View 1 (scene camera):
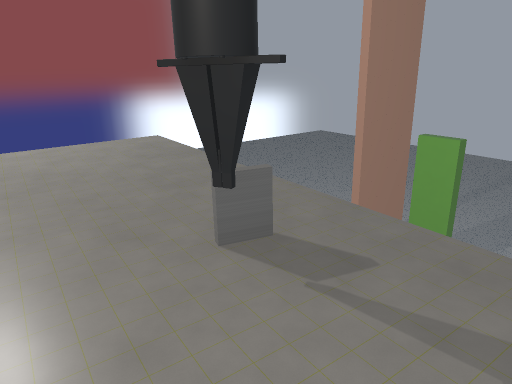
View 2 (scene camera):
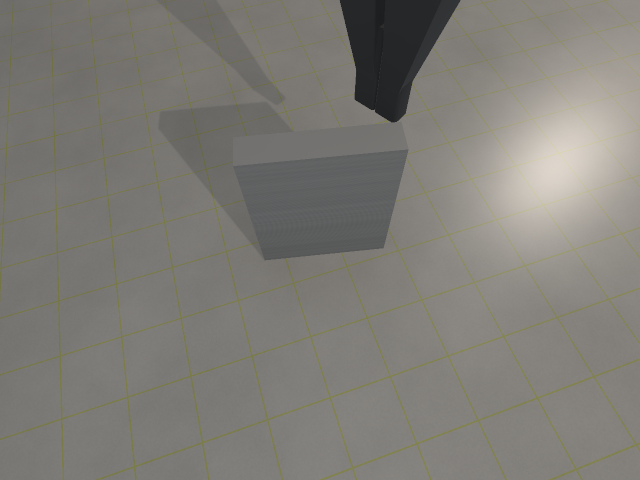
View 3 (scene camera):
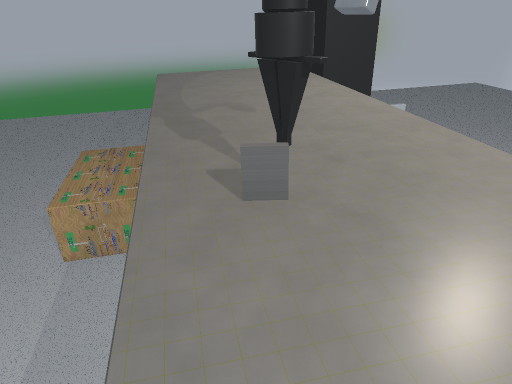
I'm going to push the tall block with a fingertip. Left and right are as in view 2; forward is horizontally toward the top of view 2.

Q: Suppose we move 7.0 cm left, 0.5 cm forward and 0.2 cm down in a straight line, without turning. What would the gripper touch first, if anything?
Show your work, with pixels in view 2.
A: Path of the gripper's tip: (379, 106) to (204, 103)
Height above the table: 6.6 cm to 6.5 cm
Nothing is in the way.
Answer: Nothing
